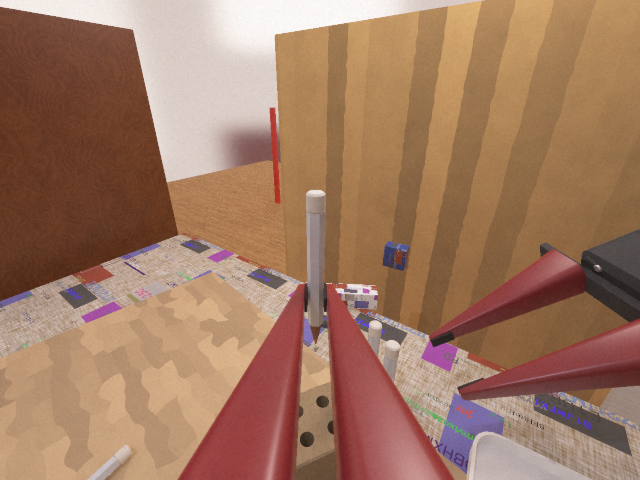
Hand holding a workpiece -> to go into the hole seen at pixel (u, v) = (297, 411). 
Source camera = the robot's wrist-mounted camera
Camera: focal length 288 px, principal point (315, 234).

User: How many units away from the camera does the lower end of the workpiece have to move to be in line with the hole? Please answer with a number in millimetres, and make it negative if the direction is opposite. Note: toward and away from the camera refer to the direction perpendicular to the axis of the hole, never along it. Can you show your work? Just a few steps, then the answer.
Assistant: Lower end at (315, 343), hole at (297, 411)
Gap along the axis ≈ 75.3 mm
Pushed straight in, it lands at (315, 418)
Its miss has a component of 7.4 px toward the camera
Scale that way ≈ 1.3 px/mm
Offset = 7.4 / 1.3 = 5.7 mm
Answer: +5.7

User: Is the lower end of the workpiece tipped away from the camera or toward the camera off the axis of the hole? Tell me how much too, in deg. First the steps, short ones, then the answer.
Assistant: If it were straight, the workpiece would be seen about 44° from end-on
It's seen about 44° from end-on
Its upper end leans 44 - 44 = 0°
Answer: 0 degrees

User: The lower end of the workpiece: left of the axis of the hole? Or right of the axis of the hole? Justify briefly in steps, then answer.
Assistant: Lower end at (315, 343), hole at (297, 411)
Gap along the axis ≈ 75.3 mm
Pushed straight in, it lands at (315, 418)
Its miss has a component of 18.5 px right
Scale that way ≈ 1.32 px/mm
Offset = 18.5 / 1.32 = 14.0 mm
Answer: Right

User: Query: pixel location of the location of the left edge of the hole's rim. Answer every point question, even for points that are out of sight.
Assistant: (290, 412)

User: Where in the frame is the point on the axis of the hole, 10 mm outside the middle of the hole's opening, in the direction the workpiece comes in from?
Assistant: (296, 403)

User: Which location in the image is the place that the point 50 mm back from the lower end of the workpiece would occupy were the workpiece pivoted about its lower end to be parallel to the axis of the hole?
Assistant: (315, 277)
